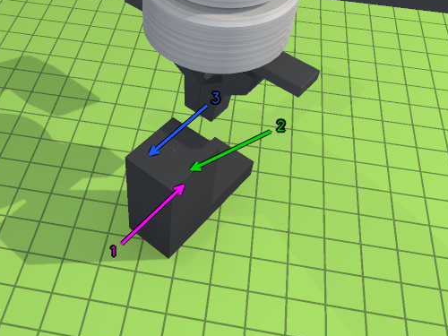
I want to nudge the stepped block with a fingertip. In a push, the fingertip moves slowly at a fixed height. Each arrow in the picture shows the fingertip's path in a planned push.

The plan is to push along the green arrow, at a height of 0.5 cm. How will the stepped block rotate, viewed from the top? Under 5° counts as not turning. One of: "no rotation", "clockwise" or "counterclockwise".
counterclockwise
